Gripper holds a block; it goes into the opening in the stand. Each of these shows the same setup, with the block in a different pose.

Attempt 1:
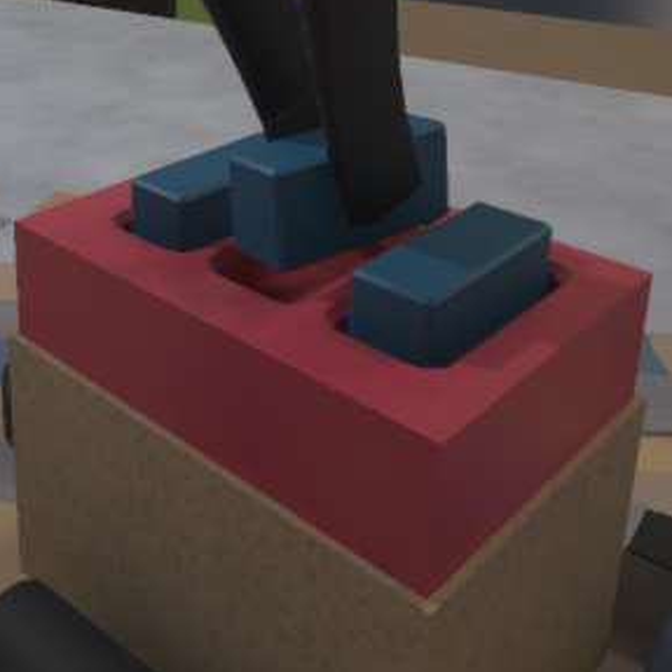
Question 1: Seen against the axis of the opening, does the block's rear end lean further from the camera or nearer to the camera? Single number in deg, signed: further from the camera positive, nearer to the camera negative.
3
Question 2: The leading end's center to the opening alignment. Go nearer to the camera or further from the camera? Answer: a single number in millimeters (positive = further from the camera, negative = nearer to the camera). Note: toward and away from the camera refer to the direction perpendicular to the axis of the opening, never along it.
2
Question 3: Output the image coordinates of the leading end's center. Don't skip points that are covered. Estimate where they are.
(343, 233)
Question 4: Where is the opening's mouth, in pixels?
(326, 243)
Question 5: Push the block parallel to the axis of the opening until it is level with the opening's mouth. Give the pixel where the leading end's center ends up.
(343, 249)
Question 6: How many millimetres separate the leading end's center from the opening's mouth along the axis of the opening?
4 mm

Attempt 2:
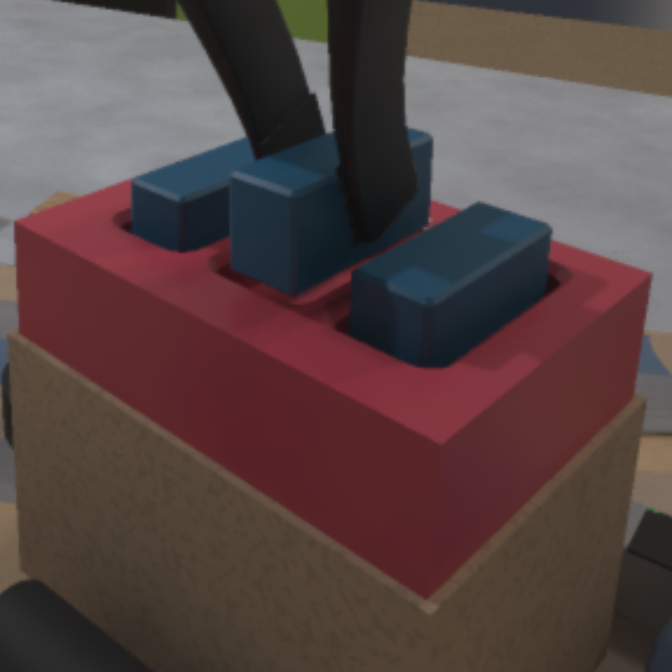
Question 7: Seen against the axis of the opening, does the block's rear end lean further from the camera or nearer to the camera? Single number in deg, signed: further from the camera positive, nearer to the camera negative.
1
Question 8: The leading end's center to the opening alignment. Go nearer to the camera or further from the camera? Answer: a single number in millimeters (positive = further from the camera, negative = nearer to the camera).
9
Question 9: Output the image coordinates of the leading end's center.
(333, 248)
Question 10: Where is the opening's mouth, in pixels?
(326, 243)
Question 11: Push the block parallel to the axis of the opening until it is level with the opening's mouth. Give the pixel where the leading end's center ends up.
(332, 263)
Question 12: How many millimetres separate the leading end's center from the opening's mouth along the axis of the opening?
3 mm

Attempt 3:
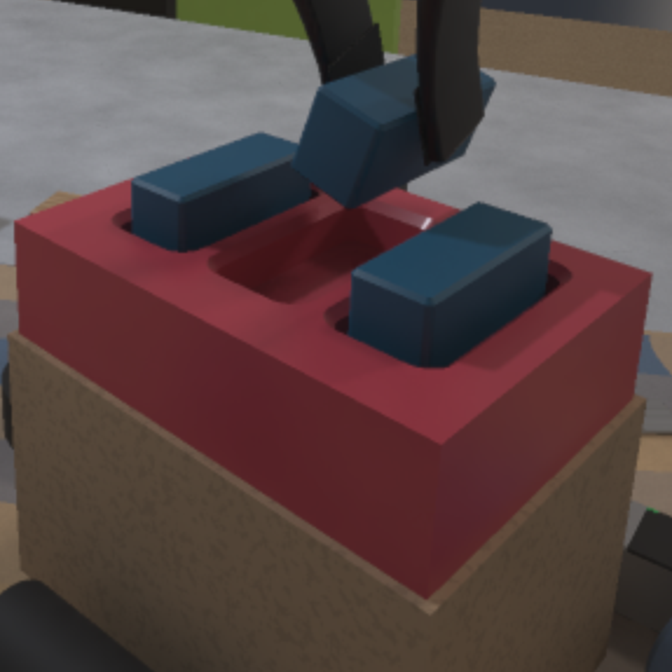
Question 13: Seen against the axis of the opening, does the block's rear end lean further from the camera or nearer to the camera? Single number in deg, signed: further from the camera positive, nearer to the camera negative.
-11
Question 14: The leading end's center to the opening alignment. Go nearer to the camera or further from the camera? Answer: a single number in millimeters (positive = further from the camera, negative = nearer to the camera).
-15
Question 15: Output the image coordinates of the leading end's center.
(380, 162)
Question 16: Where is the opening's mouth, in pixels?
(326, 243)
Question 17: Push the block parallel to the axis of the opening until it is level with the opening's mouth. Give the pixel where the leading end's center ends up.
(376, 218)
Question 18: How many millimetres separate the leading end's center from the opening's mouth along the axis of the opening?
13 mm

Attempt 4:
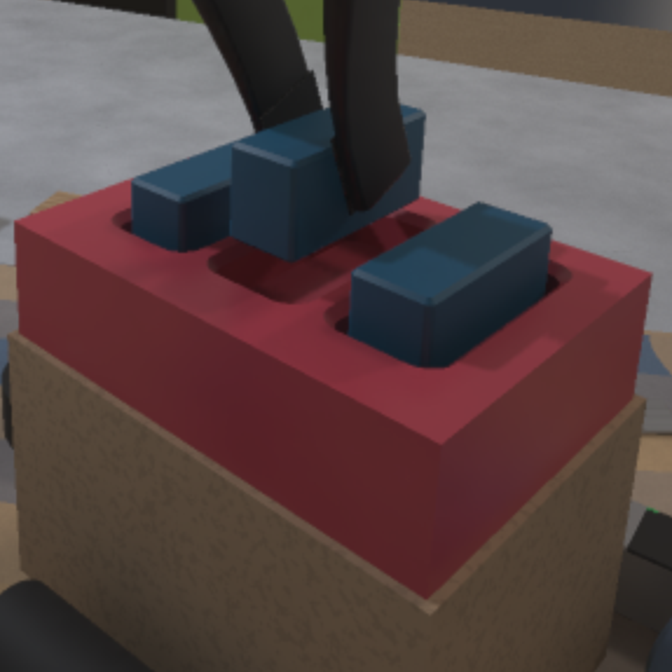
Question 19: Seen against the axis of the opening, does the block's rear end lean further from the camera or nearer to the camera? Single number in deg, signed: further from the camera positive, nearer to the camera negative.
0
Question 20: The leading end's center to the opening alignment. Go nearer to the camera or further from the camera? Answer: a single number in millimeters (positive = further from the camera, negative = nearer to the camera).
0
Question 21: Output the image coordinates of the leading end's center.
(328, 219)
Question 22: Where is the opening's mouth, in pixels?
(326, 243)
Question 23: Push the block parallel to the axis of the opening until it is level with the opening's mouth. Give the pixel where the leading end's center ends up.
(326, 243)
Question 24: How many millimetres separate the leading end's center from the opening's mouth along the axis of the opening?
6 mm
